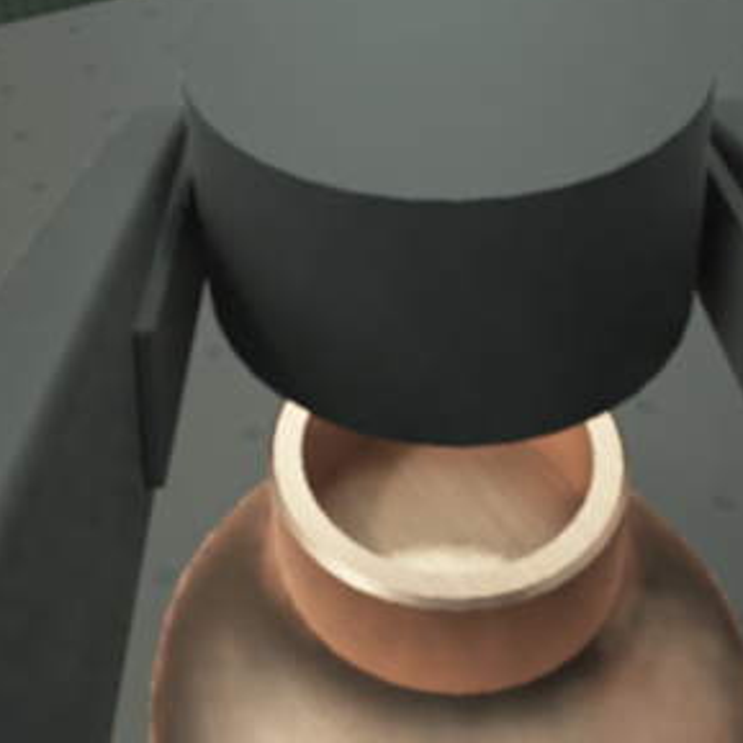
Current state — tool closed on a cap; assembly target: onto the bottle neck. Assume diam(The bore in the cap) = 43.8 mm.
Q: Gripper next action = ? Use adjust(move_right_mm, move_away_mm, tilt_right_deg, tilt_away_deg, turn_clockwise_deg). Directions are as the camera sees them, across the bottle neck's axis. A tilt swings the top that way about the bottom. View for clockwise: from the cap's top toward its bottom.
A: adjust(-0.4, 9.9, 0, 0, 0)
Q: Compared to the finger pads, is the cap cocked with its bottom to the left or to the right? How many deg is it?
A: Right, 2°
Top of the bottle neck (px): x=445, y=444
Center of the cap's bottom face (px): x=445, y=261
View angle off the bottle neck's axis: 42°
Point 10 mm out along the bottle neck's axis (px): x=444, y=384
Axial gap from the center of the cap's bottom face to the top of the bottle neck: 37 mm
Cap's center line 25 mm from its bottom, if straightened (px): x=441, y=51
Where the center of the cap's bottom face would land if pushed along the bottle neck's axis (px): x=450, y=513
